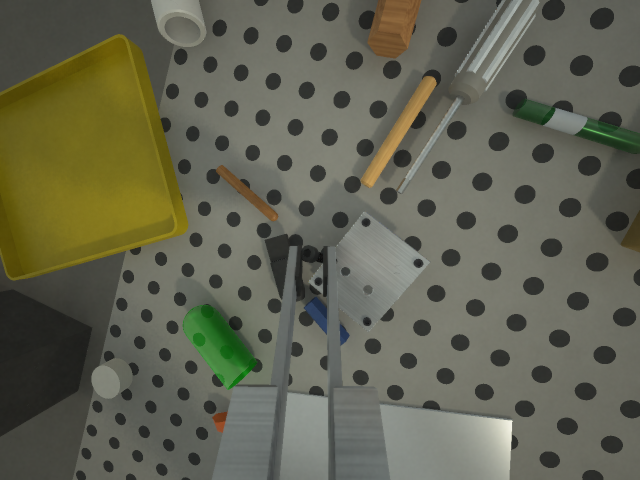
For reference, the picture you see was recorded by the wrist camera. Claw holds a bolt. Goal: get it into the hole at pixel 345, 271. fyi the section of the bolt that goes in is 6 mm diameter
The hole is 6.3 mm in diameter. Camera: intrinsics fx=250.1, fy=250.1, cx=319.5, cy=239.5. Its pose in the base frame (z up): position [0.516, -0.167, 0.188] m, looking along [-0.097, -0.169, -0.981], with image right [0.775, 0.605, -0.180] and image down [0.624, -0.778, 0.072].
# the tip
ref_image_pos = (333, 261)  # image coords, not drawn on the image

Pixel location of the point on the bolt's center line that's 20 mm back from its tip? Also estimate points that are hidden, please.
(318, 257)
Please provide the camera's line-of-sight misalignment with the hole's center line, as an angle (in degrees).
12
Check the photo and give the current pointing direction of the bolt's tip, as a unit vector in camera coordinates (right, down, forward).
[0.48, 0.21, 0.85]
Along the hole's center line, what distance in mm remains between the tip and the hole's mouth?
Unclear when looking along the axis: roughly 0 to 10 mm. A side view would help.
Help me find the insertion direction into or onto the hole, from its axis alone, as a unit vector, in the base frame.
[0.00, 0.00, -1.00]
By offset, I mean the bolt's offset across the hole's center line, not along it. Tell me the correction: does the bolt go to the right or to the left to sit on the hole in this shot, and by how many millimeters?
To the right, 7.5 millimeters
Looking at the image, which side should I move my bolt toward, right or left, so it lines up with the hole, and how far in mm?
Right, 7.5 mm
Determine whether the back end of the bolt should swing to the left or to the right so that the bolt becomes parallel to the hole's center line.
Right
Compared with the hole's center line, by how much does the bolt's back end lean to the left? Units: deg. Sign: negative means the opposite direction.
19
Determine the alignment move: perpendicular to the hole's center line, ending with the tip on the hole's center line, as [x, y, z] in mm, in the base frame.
[10.3, -0.9, 0.0]
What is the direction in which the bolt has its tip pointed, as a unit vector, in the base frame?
[0.42, -0.02, -0.91]
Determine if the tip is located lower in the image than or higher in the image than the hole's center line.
Higher
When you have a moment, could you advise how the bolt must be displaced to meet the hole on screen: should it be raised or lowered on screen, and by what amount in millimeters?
Lowered, 7.0 mm
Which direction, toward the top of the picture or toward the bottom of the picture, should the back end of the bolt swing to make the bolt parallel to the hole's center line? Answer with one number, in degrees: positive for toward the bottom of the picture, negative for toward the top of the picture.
16
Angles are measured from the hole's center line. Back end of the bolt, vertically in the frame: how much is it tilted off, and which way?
16°, up
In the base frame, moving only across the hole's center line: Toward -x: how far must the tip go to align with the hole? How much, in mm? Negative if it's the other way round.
-10.3
